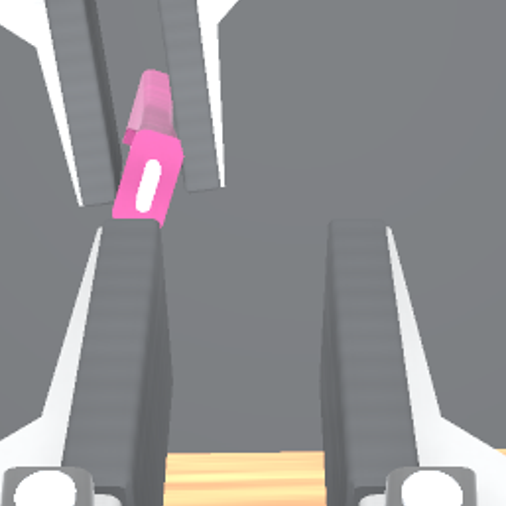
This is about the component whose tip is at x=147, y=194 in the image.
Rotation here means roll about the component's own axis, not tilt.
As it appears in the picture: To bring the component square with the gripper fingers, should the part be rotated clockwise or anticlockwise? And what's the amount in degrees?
Anticlockwise, 25.0 deg
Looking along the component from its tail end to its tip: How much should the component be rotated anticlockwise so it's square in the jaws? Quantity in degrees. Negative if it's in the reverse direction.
-25.0
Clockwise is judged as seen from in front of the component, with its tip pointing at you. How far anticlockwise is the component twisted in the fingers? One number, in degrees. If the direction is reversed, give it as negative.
-25.0
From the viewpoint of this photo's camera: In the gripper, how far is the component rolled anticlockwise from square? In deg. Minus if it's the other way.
-25.0
